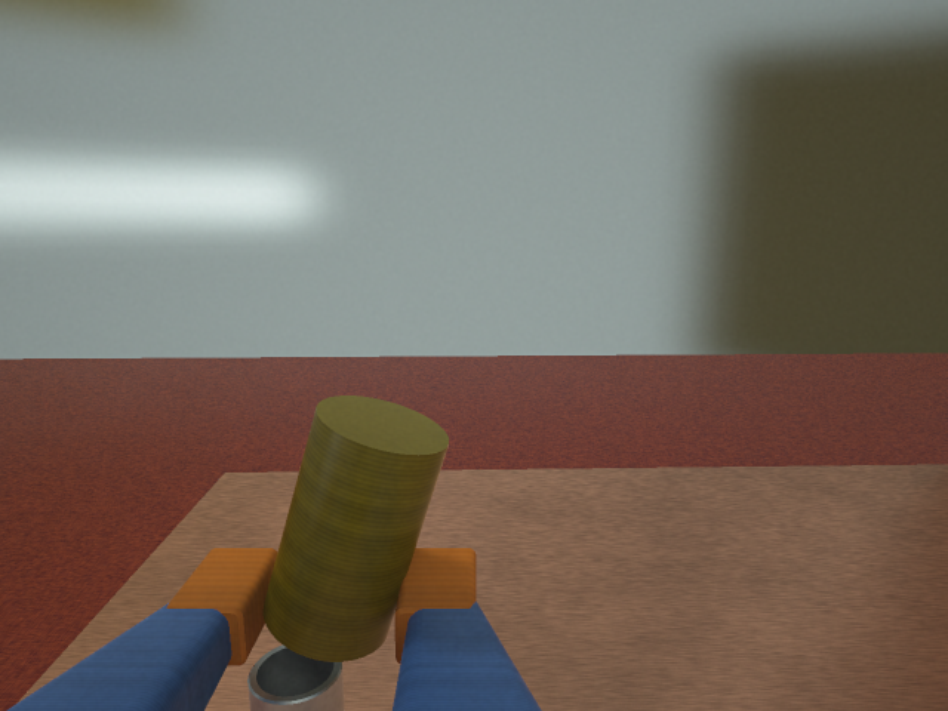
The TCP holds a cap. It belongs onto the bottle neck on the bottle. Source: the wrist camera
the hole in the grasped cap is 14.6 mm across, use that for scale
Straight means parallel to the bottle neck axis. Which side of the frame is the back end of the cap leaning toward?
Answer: Right

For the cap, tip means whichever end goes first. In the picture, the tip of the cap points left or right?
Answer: left

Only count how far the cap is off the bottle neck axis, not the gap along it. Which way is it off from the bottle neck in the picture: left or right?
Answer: Right

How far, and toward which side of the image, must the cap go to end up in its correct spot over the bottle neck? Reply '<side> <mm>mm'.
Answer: left 5mm

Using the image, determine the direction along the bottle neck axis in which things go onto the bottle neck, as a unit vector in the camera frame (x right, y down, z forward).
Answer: [0.00, 0.98, 0.21]

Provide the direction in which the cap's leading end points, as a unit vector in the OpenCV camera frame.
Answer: [-0.30, 0.93, 0.22]

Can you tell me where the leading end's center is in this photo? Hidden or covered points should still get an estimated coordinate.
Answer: (327, 616)

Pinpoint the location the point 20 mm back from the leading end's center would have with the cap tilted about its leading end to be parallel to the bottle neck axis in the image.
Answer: (320, 487)

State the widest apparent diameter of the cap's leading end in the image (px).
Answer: 127

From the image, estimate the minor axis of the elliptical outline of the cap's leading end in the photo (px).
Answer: 84

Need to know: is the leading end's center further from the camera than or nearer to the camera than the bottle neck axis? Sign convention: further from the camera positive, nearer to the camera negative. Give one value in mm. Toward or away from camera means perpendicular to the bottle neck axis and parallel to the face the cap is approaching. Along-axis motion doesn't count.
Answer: 1

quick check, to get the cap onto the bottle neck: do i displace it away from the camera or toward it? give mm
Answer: toward the camera, 1 mm

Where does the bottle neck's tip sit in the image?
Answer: (295, 669)

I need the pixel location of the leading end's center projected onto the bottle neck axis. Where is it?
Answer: (292, 627)

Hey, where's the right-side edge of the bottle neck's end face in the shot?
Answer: (342, 660)

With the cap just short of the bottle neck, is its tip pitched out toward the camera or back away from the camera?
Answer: Back away from the camera

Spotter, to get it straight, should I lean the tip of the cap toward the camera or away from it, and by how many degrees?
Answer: Toward the camera, 6°

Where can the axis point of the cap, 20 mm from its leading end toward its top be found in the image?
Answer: (363, 494)

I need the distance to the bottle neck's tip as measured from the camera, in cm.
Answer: 10.4 cm

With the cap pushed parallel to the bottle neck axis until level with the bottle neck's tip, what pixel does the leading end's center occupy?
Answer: (329, 657)
